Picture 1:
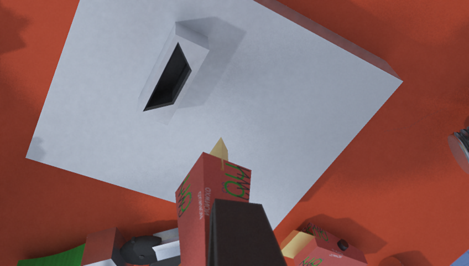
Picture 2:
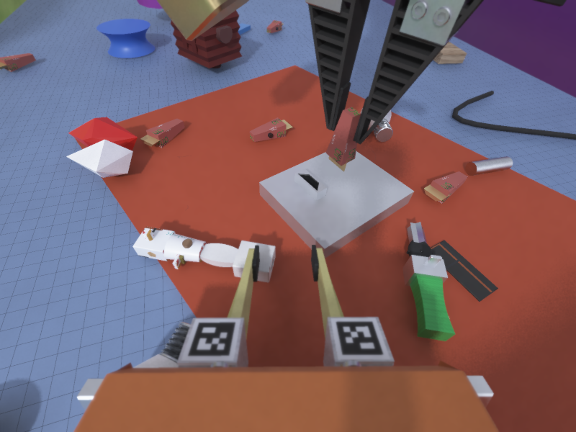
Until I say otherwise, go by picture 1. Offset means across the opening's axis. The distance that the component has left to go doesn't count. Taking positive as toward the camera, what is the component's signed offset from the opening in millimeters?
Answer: -13 mm
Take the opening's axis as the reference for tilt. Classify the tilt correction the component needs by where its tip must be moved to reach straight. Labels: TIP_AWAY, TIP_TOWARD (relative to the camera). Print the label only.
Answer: TIP_AWAY
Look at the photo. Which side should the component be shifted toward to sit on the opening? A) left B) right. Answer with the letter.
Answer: A
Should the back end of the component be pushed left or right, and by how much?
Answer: Right, 3.2°
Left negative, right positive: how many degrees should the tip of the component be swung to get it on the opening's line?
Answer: -3.2°
